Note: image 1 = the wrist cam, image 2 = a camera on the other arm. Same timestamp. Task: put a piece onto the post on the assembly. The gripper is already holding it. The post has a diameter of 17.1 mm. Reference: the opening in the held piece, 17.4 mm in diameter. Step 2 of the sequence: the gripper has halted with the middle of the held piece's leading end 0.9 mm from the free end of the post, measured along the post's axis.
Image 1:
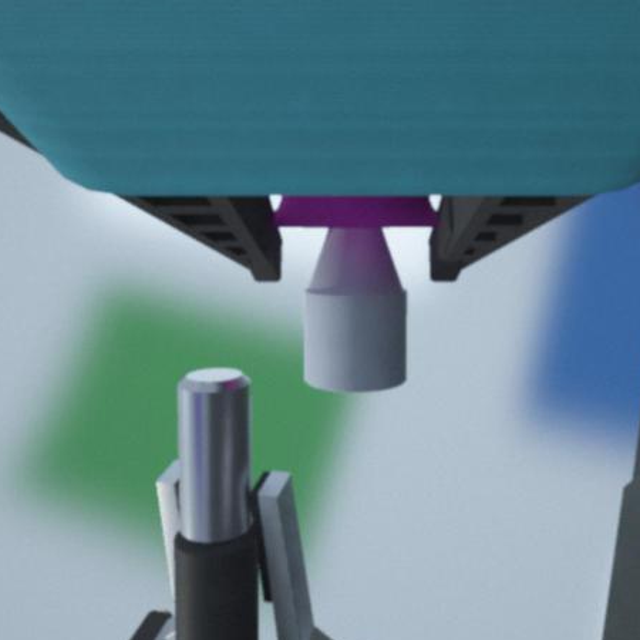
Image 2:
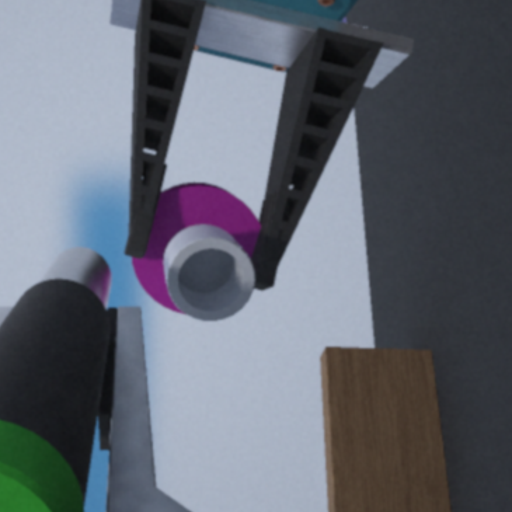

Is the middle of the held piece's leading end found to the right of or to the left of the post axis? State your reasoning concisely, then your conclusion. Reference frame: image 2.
Leading end at (210, 280), post at (80, 276)
Gap along the axis ≈ 0.9 mm
Pushed straight on, it lands at (211, 281)
Its miss has a component of 130.2 px to the right
Scale that way ≈ 3.76 px/mm
Offset = 130.2 / 3.76 = 34.6 mm
Answer: Right
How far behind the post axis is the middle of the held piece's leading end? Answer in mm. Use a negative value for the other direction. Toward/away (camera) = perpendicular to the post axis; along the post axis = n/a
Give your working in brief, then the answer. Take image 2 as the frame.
Image 2: leading end at (210, 280), post at (80, 276)
Image 1: leading end at (355, 379), post at (214, 374)
Let g be the gap along the axis, d the offset away from image 2's camera, and s the offset to the right in image 2
s ≈ 34.7 mm
In image 2 it looks 12.0 mm out along the axis: 0.28 g - 0.88 d + 0.4 s = 12.0
In image 1 it looks -2.7 mm out along the axis: 0.97 g + 0.2 d - 0.12 s = -2.7
Solving: g = 1.0 mm, d = 2.5 mm
Answer: +2.5
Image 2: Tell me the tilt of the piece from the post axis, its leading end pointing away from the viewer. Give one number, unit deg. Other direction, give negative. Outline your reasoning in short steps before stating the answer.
Leading end at (210, 280)
30 mm back along its center line: (199, 255)
If it were straight, that would be at (199, 255)
The difference has a component of 0.0 px toward the viewer
At about 3.06 px/mm, that's 0.0 / 3.06 = 0.0 mm
Its back end leans asin(0.0 / 30) = 0° that way
Answer: 0
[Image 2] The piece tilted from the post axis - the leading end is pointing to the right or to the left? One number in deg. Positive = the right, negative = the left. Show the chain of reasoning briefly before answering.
Leading end at (210, 280)
30 mm back along its center line: (199, 255)
If it were straight, that would be at (199, 255)
The difference has a component of 0.1 px to the left
At about 3.19 px/mm, that's 0.1 / 3.19 = 0.0 mm
Its back end leans asin(0.0 / 30) = 0° that way
Answer: 0
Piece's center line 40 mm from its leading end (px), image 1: (355, 202)
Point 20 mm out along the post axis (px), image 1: (213, 291)
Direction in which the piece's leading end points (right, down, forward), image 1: [0.00, 1.00, 0.06]
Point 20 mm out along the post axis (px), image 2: (87, 259)
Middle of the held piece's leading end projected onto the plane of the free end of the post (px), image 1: (355, 383)
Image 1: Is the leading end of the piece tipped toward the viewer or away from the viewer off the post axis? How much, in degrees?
0°
